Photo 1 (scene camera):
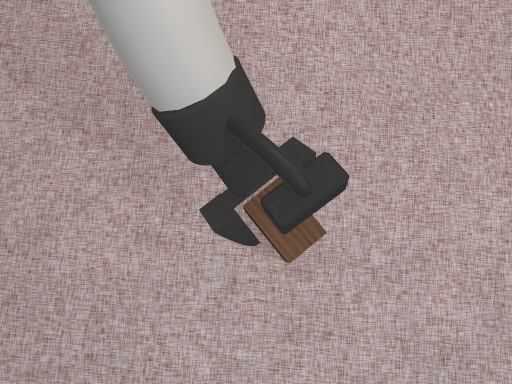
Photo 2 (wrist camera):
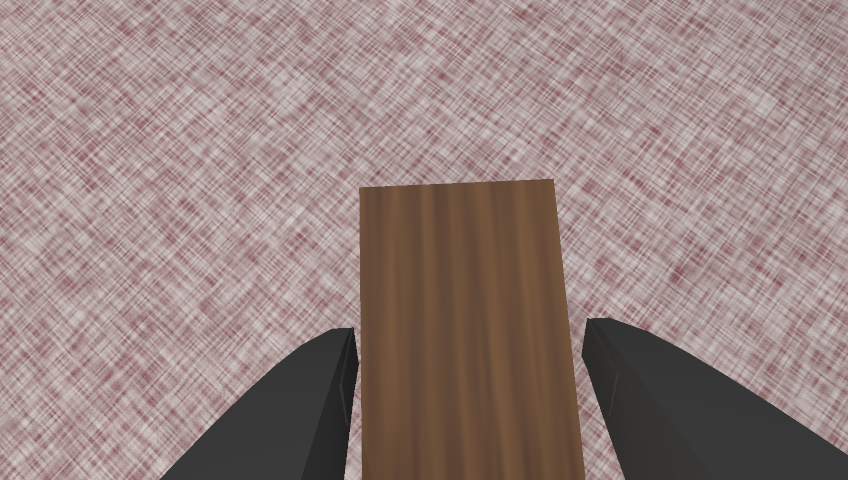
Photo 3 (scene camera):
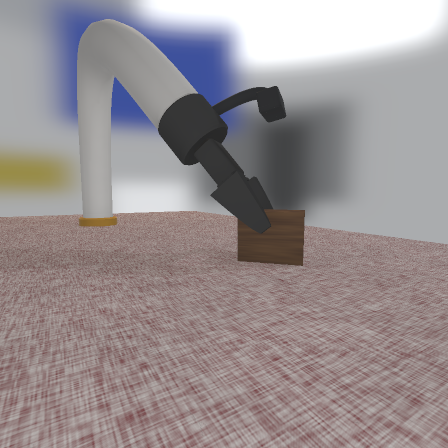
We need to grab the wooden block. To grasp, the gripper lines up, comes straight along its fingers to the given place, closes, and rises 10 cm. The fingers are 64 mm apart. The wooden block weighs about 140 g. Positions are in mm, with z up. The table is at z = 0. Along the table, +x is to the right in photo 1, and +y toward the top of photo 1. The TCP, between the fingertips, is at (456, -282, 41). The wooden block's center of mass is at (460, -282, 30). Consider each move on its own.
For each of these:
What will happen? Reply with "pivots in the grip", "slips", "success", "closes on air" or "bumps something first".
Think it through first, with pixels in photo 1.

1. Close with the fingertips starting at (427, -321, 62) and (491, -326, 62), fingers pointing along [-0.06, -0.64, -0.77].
Open fingertips: (252, 256) and (315, 262)
Their height above the table: 62 mm
Way in: clear.
The fingers overlap it by 4 mm from their tips.
They meet a corner or a slope.
That's too steep for friction to hold.
Answer: slips

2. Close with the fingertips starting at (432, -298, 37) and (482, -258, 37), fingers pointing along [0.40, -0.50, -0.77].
Open fingertips: (257, 235) and (302, 198)
Their height above the table: 37 mm
Way in: clear.
The fingers overlap it by 37 mm from their tips.
Width at the pads: 49 mm
Once gripped, the pads press on it head-on.
Weight: about 140 g
Center of mass: (282, 221)
The pads can hold that.
Answer: success

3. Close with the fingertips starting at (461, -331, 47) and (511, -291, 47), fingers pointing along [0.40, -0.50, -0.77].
Open fingertips: (285, 266) and (332, 228)
Their height above the table: 47 mm
Way in: clear.
The fingers overlap it by 23 mm from their tips.
Width at the pads: 50 mm
Once gripped, the pads press on it head-on.
Weight: about 140 g
Center of mass: (282, 221)
The pads can hold that.
Answer: success

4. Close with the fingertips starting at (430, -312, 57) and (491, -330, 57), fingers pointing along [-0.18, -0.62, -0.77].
Open fingertips: (255, 248) and (315, 266)
Their height above the table: 57 mm
Way in: clear.
The fingers overlap it by 9 mm from their tips.
They meet a corner or a slope.
That's too steep for friction to hold.
Answer: slips

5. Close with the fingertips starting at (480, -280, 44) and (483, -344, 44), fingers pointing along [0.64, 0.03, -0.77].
Open fingertips: (302, 218) and (306, 278)
Their height above the table: 44 mm
Way in: a finger hits the wooden block at (282, 217).
Answer: bumps something first

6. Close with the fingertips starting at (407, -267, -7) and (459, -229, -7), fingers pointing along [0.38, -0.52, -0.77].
Open fingertips: (237, 210) and (279, 180)
Their height above the table: -7 mm
Way in: a finger hits the table at (272, 169).
Answer: bumps something first
